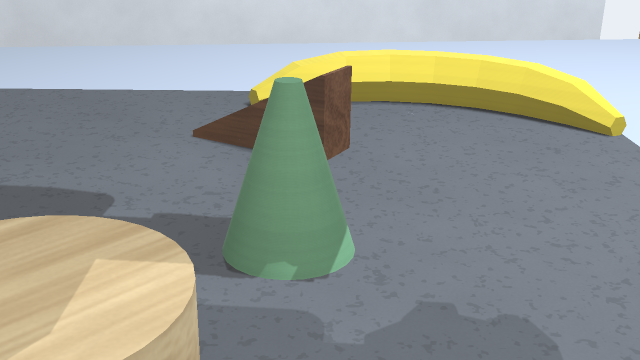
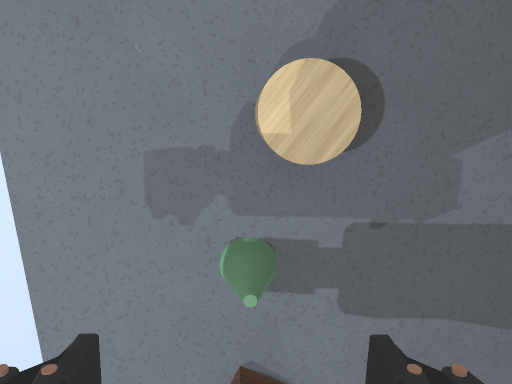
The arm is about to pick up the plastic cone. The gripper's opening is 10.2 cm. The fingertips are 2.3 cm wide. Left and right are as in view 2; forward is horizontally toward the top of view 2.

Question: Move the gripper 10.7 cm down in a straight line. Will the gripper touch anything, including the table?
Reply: No.
